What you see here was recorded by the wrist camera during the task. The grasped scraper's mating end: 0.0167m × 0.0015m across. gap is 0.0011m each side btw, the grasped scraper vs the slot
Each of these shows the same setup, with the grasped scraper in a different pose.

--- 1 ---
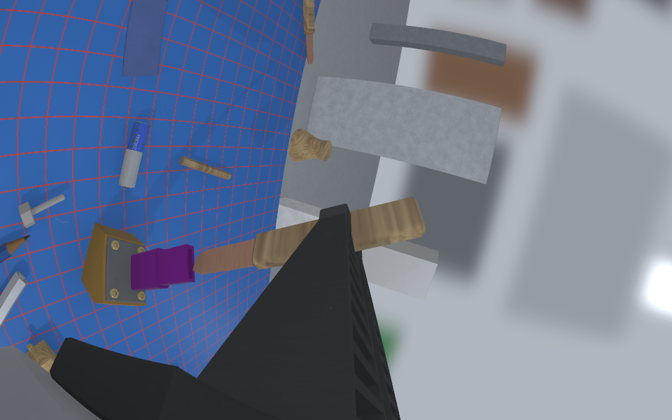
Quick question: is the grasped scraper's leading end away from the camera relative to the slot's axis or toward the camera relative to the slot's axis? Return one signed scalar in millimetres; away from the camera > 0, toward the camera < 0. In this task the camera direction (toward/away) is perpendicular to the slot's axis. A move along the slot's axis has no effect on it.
4.0
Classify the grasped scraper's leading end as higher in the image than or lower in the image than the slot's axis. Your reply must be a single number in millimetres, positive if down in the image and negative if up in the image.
0.8
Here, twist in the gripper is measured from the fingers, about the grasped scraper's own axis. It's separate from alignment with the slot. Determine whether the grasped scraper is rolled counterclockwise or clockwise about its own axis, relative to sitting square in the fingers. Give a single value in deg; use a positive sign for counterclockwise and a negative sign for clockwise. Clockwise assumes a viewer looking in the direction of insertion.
13
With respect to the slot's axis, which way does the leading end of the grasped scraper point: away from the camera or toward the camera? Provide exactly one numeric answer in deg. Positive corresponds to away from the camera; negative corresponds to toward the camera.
0

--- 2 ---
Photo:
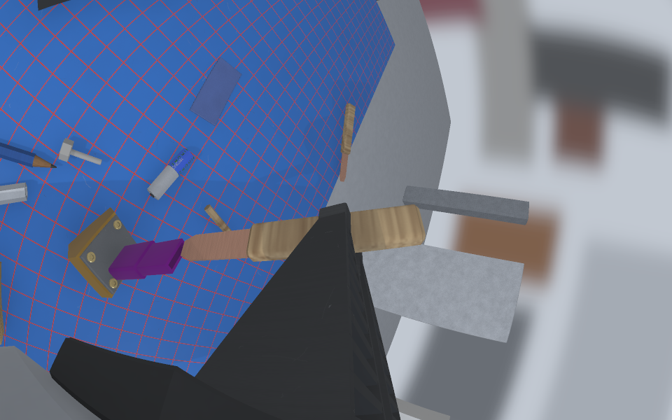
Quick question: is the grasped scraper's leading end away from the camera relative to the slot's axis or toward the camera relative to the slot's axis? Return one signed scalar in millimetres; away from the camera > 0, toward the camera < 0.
4.7
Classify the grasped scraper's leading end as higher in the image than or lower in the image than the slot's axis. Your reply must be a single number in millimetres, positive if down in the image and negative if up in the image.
-3.5
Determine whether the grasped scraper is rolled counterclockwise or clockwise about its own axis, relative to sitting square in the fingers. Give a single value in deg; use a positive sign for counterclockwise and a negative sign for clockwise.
18
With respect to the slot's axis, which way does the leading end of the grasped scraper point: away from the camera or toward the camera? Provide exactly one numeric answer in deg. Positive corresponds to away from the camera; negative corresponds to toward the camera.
-3

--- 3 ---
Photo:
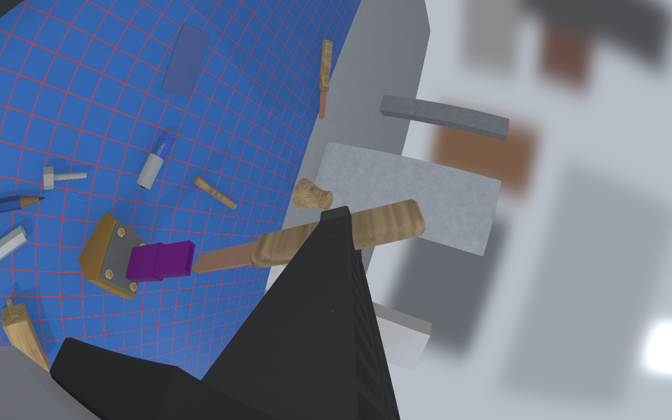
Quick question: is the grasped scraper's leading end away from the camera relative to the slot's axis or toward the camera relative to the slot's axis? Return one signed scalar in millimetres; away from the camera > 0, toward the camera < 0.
-4.1
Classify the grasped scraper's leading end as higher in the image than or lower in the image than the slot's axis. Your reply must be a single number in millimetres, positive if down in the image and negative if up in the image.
4.1
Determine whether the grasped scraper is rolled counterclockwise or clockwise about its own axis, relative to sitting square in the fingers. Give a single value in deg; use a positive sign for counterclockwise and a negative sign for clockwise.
0
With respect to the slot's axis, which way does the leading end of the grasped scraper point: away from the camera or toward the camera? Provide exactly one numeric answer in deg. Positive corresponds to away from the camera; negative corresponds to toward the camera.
4

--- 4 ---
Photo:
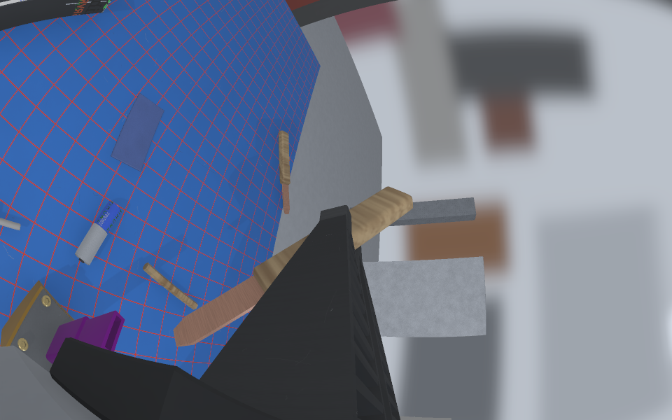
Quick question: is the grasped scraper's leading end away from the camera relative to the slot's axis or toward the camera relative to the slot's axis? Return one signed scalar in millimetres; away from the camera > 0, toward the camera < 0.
9.8
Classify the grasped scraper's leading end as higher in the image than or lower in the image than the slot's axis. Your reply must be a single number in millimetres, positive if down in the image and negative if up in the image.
9.0
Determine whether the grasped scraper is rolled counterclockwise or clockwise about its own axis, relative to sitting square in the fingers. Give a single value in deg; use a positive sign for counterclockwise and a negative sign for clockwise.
2
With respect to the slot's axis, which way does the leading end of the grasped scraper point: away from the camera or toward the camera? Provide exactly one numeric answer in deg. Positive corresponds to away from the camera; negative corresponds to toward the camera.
-17

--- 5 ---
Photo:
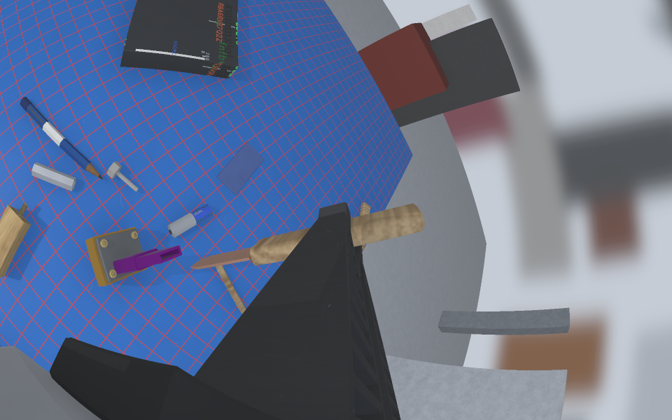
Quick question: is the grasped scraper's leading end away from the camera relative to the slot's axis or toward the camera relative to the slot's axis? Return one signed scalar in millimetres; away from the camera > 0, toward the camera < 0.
-3.5
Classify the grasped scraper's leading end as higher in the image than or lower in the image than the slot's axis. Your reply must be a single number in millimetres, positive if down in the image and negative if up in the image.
9.4
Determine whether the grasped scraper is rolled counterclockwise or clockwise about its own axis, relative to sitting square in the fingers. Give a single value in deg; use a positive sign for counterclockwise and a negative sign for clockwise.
-21
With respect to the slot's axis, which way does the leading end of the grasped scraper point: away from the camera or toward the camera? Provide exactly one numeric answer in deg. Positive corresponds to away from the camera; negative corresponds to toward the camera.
0

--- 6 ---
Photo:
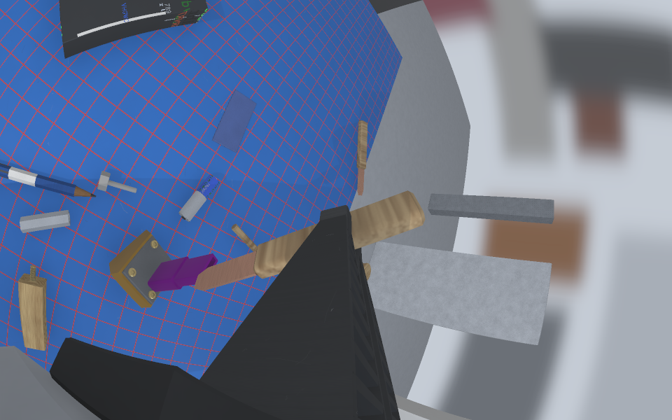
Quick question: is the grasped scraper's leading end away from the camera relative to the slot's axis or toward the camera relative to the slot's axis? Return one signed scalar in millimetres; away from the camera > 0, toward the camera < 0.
-20.5
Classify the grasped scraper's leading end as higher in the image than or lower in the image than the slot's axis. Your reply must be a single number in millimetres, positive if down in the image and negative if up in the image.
7.3
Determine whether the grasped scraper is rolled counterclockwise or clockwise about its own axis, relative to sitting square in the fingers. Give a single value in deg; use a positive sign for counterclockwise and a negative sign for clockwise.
3
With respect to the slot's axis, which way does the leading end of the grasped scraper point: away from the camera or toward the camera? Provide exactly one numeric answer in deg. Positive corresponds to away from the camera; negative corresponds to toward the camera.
-5

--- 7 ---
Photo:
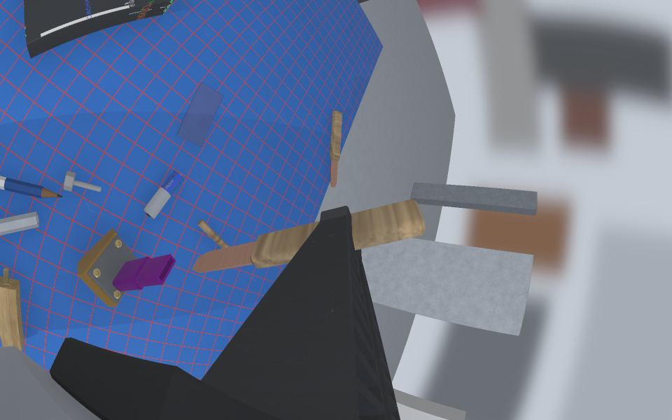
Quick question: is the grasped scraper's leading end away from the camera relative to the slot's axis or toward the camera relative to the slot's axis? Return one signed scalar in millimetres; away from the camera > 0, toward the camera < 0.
0.0
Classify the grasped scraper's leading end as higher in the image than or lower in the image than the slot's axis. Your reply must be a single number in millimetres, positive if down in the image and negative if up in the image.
0.0
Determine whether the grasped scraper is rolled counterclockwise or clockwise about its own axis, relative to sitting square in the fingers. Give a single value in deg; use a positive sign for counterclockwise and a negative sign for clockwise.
0
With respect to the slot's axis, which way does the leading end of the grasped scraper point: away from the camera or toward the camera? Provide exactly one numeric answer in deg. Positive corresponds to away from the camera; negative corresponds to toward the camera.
0

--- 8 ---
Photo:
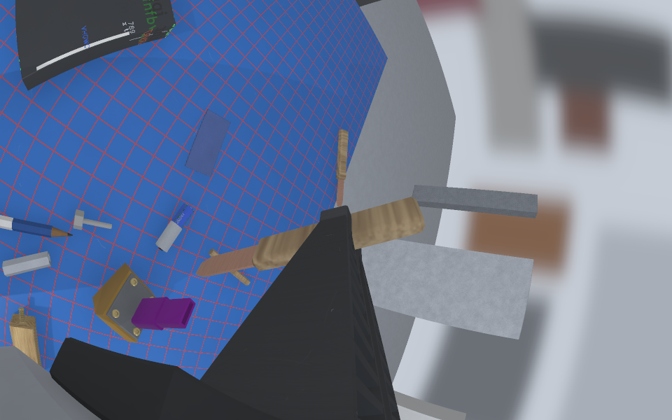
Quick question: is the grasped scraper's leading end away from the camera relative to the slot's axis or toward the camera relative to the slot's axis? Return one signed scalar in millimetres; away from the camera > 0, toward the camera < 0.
-10.5
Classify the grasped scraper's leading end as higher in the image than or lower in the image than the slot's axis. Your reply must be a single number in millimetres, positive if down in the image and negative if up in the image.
-28.6
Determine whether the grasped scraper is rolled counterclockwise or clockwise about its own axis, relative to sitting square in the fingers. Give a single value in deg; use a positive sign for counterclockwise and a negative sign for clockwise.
-2
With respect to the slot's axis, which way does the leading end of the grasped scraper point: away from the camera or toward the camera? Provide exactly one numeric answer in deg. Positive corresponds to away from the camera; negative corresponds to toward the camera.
2
